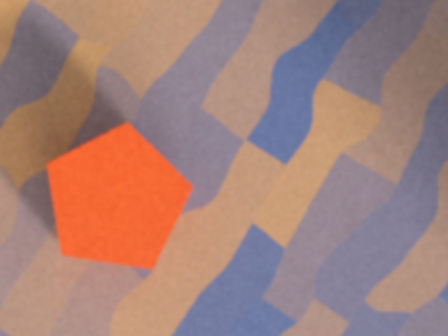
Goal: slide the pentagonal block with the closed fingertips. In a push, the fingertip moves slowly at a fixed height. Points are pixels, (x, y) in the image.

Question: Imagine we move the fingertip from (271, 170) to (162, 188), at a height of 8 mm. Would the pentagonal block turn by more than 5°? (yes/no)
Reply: no
